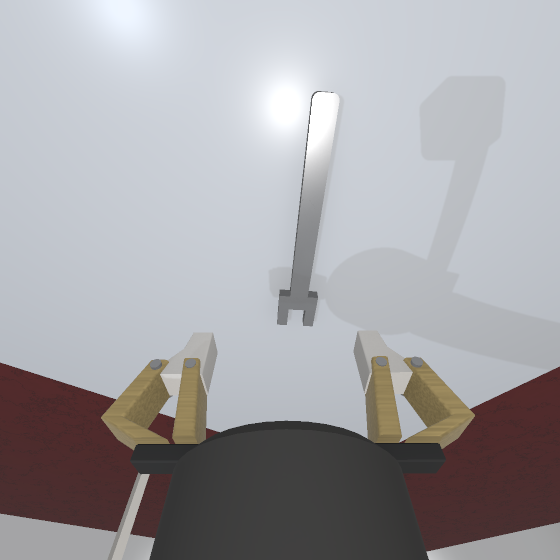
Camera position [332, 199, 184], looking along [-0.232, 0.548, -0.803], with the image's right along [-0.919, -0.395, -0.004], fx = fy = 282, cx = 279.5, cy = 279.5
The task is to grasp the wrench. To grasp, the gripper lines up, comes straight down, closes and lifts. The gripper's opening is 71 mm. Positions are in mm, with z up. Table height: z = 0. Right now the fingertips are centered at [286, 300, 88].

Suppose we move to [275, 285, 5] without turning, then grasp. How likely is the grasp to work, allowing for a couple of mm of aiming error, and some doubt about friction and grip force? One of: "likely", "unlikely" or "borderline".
likely

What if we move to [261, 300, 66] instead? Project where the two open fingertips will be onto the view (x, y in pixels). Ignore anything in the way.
[263, 327] and [383, 326]

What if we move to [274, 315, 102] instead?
[225, 391] and [365, 390]

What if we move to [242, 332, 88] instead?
[271, 394] and [388, 394]

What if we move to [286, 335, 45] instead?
[213, 326] and [315, 325]

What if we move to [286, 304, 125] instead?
[195, 418] and [368, 417]

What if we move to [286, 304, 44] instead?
[226, 294] and [337, 293]

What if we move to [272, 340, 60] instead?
[227, 354] and [331, 353]
